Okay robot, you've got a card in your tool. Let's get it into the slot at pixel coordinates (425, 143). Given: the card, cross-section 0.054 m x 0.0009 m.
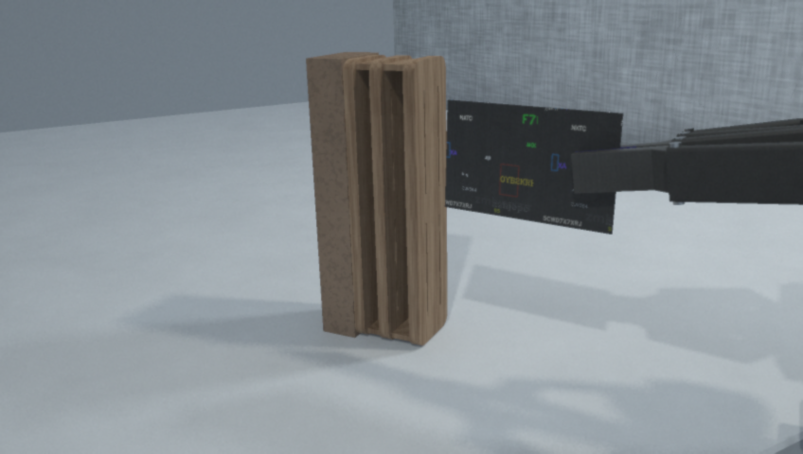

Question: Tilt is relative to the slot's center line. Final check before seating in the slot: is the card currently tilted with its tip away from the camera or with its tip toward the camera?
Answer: It is tilted with its tip 6° away from the camera.

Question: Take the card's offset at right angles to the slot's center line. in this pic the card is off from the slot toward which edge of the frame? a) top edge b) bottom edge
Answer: b

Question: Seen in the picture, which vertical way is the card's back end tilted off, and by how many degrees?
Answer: Down, 2°

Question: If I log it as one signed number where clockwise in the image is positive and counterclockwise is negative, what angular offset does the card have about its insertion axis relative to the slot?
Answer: 2°

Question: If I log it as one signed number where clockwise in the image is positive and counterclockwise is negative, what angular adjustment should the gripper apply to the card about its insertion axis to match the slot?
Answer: -2°

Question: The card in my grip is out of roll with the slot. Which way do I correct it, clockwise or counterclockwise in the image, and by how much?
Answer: Counterclockwise, by 2°.

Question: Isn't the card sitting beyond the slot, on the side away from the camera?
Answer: No

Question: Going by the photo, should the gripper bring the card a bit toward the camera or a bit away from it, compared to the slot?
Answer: A bit away from the camera, 8.3 mm.
